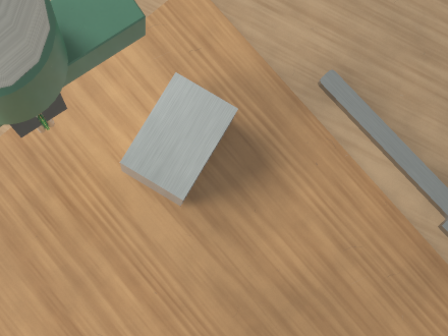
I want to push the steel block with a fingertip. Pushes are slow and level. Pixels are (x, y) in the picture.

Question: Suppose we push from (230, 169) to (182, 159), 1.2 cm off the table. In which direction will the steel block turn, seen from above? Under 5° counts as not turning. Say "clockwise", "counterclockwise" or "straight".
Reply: clockwise
